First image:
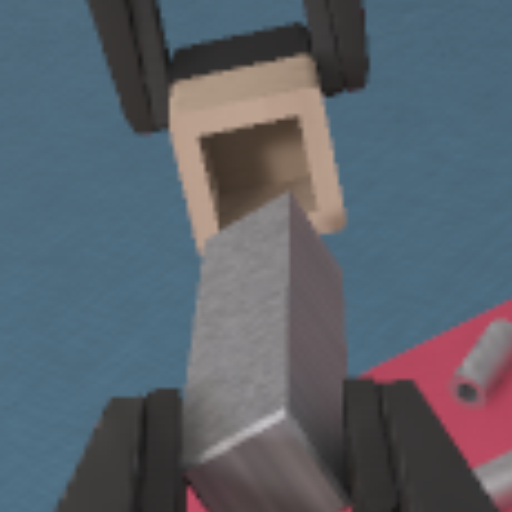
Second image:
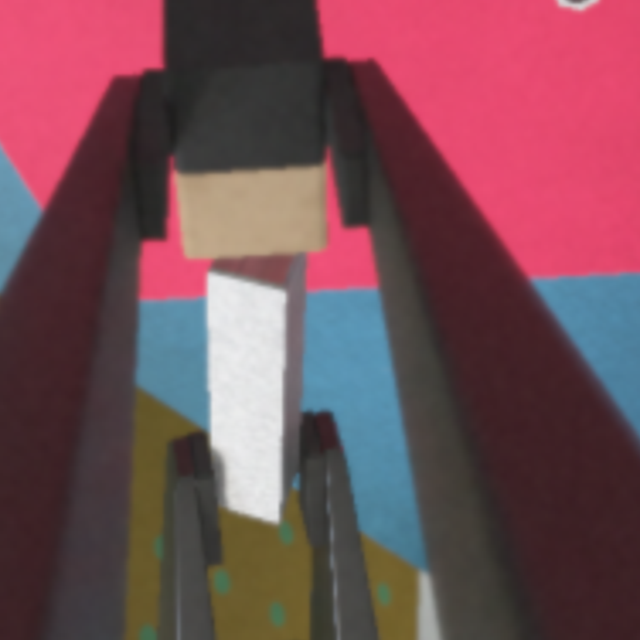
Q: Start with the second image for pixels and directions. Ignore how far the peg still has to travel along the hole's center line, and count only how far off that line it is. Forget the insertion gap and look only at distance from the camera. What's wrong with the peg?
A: Too far from the camera.

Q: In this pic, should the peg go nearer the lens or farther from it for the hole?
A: Nearer

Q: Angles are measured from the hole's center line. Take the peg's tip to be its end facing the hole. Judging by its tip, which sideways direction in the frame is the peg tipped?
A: Right

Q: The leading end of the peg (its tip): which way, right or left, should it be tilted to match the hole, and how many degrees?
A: Left, 2.7°
